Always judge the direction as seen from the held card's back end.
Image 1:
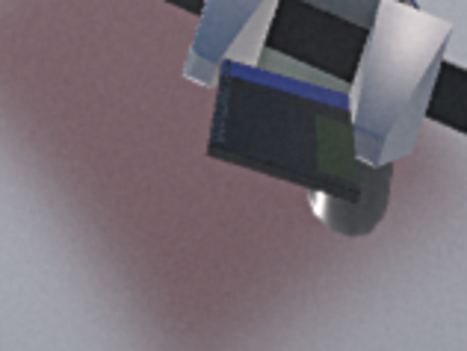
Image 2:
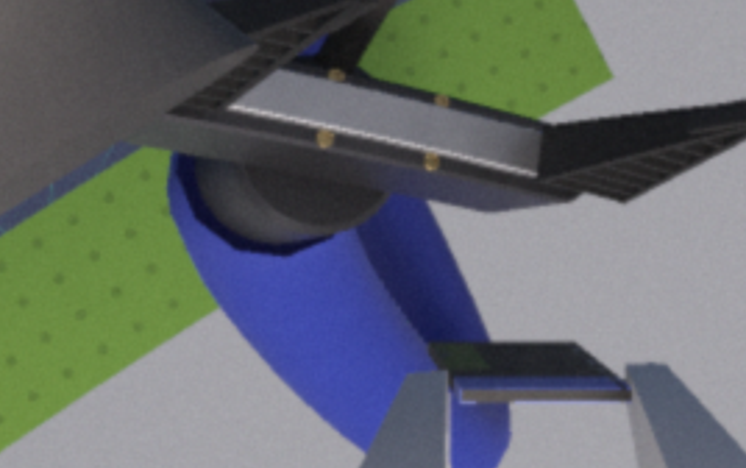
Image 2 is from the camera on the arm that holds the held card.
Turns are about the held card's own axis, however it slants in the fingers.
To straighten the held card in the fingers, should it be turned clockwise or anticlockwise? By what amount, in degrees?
4.6 deg anticlockwise

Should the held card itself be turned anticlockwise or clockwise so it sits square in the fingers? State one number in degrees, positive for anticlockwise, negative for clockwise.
+4.6
